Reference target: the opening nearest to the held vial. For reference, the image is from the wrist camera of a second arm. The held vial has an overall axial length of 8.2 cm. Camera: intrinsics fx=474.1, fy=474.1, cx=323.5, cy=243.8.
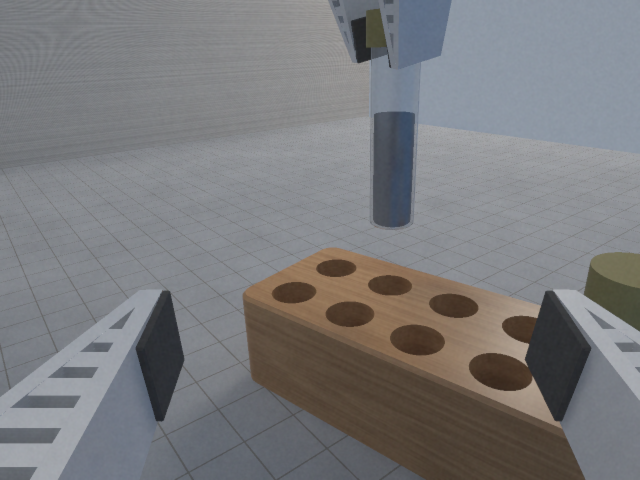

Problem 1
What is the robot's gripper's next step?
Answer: It's lined up and straight, so push it straight in.
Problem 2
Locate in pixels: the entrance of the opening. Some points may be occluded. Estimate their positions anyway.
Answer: (389, 285)
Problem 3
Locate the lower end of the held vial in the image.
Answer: (391, 223)
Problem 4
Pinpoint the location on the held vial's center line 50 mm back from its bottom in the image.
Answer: (394, 102)
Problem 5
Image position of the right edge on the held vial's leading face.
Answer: (411, 223)
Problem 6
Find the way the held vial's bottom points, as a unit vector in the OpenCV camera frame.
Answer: [0.03, 0.92, 0.39]
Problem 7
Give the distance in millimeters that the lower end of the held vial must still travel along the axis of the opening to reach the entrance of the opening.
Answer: 29.9 mm
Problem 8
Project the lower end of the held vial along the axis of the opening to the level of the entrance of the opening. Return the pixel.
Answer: (389, 284)
